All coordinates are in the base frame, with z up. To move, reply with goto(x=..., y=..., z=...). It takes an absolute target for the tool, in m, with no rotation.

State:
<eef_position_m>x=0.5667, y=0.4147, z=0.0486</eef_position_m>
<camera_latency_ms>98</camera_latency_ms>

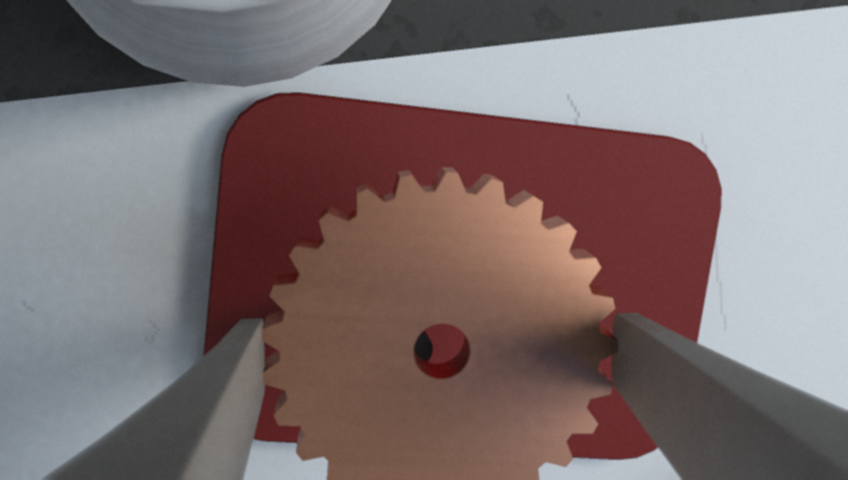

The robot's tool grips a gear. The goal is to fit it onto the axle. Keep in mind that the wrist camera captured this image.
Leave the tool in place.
goto(x=0.5667, y=0.4147, z=0.0486)

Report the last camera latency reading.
98 ms
